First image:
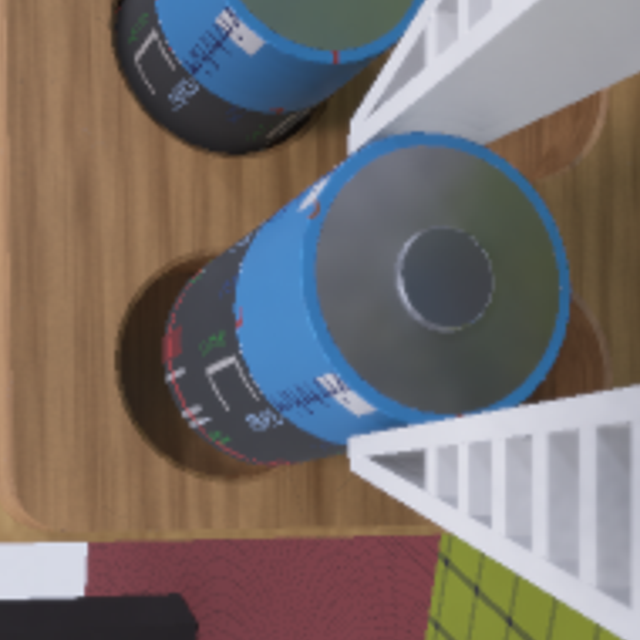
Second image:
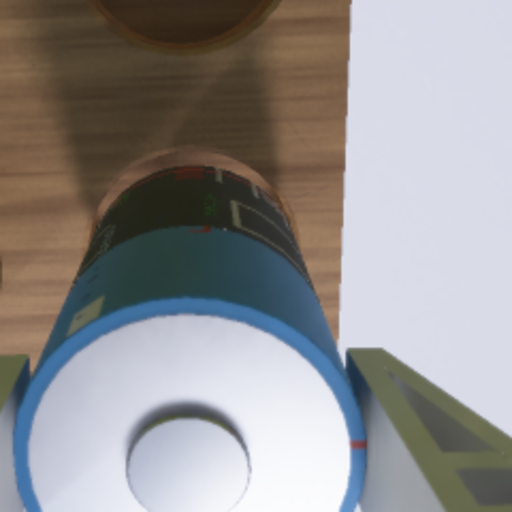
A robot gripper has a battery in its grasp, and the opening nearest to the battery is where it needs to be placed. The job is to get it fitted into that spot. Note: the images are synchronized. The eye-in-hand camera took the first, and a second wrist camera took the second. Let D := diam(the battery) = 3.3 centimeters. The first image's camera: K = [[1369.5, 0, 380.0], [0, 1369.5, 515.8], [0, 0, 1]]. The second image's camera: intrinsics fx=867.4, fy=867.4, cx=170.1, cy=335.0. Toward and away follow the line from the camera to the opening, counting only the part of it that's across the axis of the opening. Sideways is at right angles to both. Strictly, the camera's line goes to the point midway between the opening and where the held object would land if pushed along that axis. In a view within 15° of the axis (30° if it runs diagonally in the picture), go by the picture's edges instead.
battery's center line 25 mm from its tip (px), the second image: (192, 325)
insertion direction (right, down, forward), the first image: [-0.39, 0.00, 0.92]
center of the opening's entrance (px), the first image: (232, 365)
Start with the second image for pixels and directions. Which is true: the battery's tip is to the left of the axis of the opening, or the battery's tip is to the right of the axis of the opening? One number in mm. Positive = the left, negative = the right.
-0.2
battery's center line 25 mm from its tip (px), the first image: (327, 331)
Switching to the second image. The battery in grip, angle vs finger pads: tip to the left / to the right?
right
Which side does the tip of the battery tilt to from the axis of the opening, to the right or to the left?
right
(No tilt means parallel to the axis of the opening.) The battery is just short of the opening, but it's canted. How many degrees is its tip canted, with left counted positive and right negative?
-2°
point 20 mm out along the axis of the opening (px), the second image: (194, 292)
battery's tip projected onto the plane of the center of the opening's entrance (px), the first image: (243, 366)
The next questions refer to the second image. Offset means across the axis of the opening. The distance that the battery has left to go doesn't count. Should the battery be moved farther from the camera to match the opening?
Yes
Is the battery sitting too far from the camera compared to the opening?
No
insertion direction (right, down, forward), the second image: [0.00, -0.37, 0.93]
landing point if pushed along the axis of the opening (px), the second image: (191, 245)
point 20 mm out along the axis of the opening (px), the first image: (272, 351)
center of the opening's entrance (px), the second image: (191, 255)
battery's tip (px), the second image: (193, 269)
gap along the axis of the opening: 13.6 mm
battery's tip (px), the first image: (269, 357)
